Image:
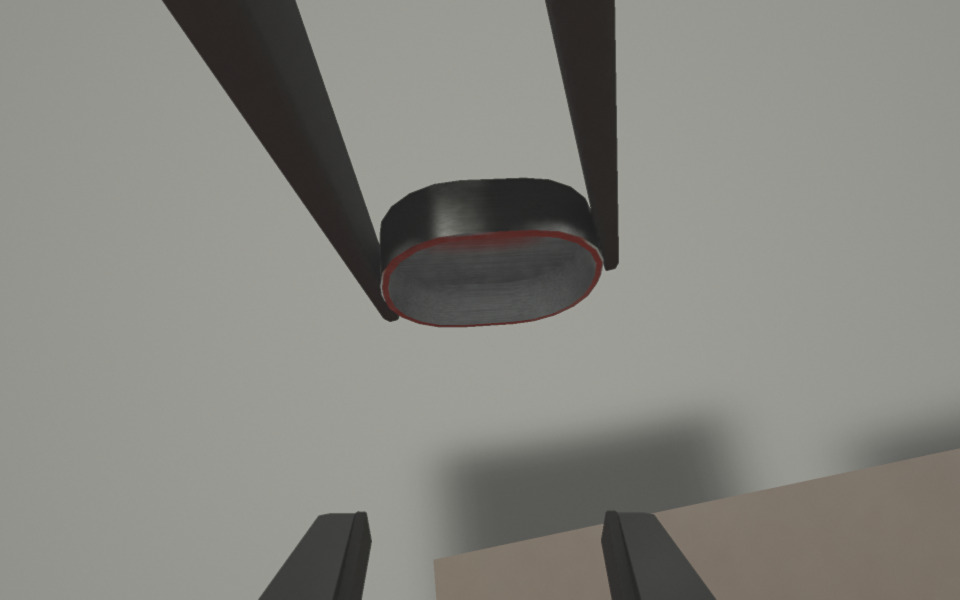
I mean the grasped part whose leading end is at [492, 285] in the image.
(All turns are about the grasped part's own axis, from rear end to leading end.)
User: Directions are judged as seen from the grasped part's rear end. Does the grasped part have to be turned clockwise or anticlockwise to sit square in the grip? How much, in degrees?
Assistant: Clockwise, 18°
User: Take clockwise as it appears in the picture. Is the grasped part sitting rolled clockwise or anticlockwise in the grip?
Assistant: Clockwise
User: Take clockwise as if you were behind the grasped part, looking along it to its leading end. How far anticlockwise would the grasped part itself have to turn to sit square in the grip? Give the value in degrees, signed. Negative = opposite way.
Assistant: -18
